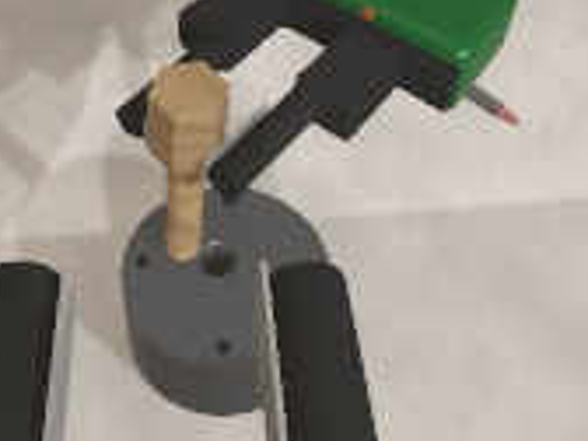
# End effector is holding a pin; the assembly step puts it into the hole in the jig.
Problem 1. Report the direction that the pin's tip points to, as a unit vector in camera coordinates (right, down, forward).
[0.00, 0.59, 0.81]
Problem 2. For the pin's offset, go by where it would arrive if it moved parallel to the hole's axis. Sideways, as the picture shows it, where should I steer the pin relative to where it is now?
Further right
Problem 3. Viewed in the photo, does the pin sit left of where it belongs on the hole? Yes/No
Yes
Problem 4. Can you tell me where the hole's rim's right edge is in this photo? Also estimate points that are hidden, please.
[235, 259]
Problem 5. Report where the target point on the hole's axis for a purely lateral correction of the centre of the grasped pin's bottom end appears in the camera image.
[217, 258]
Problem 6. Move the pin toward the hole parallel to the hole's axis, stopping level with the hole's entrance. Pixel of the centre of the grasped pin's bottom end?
[182, 245]
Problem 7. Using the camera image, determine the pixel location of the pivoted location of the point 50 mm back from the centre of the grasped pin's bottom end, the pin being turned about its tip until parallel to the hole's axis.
[182, 164]
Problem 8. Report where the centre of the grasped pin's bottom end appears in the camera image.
[182, 245]
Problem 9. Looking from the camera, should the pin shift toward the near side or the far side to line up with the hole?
Near side
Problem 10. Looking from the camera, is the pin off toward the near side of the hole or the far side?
Far side
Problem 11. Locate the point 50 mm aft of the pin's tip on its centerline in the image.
[185, 167]
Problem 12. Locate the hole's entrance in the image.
[217, 259]
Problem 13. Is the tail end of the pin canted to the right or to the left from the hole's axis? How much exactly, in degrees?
right, 1°
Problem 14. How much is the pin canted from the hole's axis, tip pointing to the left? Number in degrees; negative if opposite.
1
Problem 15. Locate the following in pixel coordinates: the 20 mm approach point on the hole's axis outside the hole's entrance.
[219, 230]
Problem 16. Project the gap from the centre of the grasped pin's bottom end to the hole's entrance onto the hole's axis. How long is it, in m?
Can't tell exactly at this size: about 0.0000 to 0.0280 m. A closer look would help.
